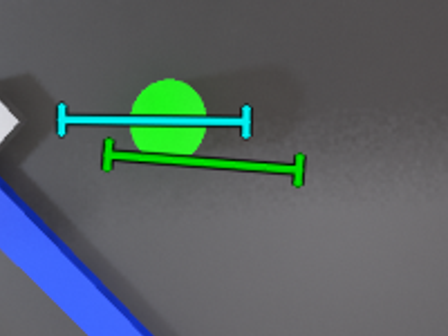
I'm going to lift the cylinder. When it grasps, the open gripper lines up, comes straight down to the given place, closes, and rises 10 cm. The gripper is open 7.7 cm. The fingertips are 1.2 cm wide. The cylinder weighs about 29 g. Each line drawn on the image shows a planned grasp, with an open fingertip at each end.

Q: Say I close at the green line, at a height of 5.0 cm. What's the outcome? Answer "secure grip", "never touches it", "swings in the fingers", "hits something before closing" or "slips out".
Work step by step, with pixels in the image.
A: Open fingertips: (108, 154) and (298, 170)
Way in: clear.
Between the pads: nothing. They close 0.5 cm short of it.
Answer: never touches it
